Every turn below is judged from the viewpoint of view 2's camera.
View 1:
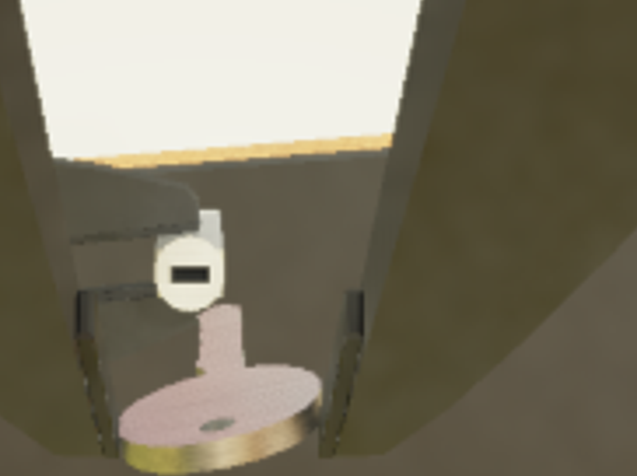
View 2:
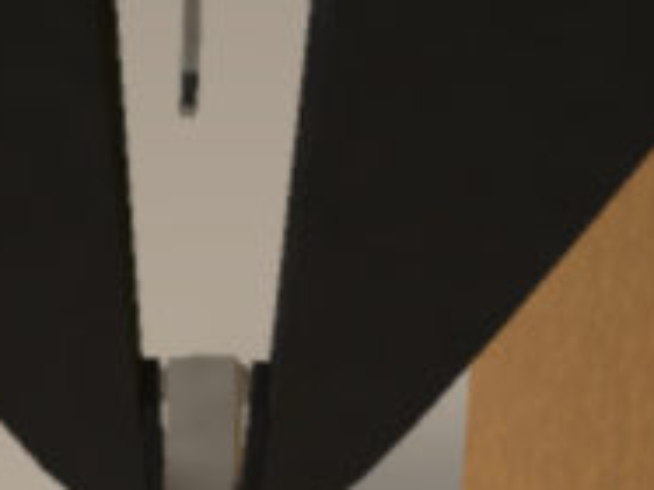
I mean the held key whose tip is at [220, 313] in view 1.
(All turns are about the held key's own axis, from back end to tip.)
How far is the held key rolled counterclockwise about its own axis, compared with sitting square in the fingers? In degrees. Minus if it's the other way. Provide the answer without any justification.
-11.5
